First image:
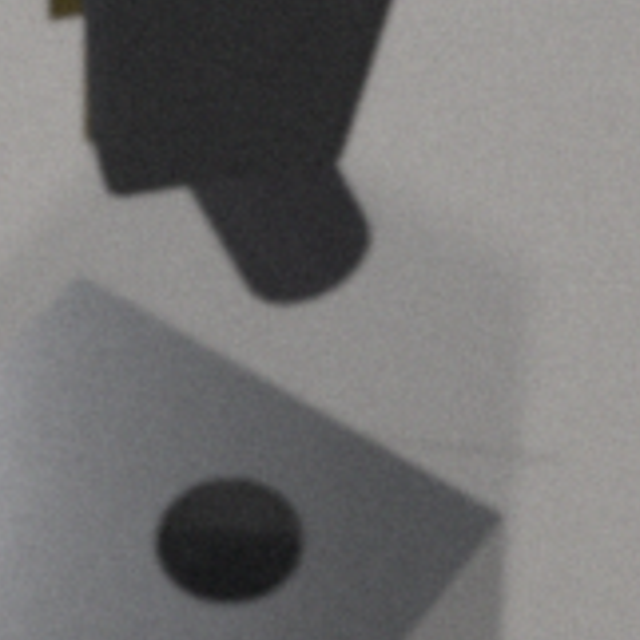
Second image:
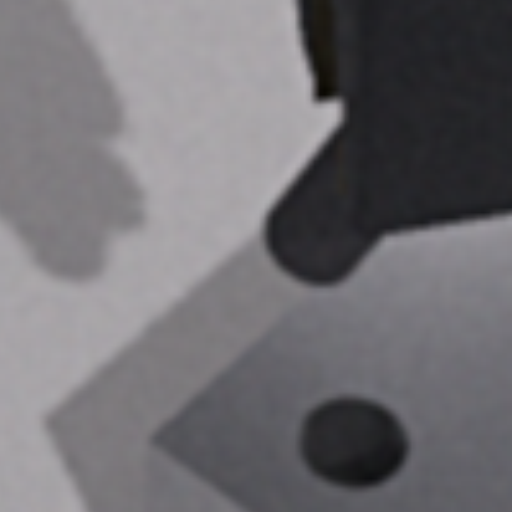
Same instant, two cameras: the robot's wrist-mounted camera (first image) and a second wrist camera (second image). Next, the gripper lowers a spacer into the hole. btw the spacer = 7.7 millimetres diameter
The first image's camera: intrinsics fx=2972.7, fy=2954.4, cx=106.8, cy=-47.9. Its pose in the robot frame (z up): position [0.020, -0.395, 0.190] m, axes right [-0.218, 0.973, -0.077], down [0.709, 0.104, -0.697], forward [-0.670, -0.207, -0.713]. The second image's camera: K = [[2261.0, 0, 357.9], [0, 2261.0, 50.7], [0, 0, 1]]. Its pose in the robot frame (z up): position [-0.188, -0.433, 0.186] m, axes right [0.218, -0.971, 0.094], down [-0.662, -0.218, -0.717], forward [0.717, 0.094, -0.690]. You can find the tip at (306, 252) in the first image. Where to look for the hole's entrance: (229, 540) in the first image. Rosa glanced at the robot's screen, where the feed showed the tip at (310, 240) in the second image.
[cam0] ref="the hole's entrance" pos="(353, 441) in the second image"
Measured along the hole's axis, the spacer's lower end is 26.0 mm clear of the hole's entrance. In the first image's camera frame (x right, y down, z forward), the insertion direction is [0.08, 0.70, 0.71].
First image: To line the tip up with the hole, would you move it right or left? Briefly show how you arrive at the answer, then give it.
Tip at (306, 252), hole at (229, 540)
Gap along the axis ≈ 26.0 mm
Pushed straight in, it lands at (319, 516)
Its miss has a component of 91.2 px right
Scale that way ≈ 16.41 px/mm
Offset = 91.2 / 16.41 = 5.6 mm
Answer: left
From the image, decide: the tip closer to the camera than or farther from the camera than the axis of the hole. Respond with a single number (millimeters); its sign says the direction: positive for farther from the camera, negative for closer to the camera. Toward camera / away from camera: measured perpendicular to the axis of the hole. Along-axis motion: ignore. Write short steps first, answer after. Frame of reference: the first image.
The first image: tip at (306, 252), hole at (229, 540)
The second image: tip at (310, 240), hole at (353, 441)
Let g be the gap along the axis, d the offset away from the first image's camera, and s the offset to the right in the first image
s ≈ 5.6 mm
In the first image it looks 15.2 mm out along the axis: 0.55 g + 0.84 d - 0.02 s = 15.2
In the second image it looks 13.9 mm out along the axis: 0.6 g - 0.79 d - 0.11 s = 13.9
Solving: g = 25.9 mm, d = 1.3 mm
Answer: 1.3
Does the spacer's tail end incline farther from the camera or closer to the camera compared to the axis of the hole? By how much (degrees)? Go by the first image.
9° farther
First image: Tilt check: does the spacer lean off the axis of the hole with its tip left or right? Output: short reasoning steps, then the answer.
Tip at (306, 252)
10 mm back along its center line: (234, 126)
If it were straight, that would be at (301, 133)
The difference has a component of 65.4 px left
At about 18.99 px/mm, that's 65.4 / 18.99 = 3.4 mm
Its tail end leans asin(3.4 / 10) = 20° that way, so its tip points right
Answer: right
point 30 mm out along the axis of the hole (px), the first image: (202, 231)
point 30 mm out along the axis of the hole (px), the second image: (391, 194)
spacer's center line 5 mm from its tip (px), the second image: (339, 206)
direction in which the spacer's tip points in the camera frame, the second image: [-0.43, 0.55, 0.72]
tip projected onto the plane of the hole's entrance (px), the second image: (285, 452)
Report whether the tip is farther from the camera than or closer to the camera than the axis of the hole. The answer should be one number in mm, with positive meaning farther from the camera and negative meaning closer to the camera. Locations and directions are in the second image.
-1.9
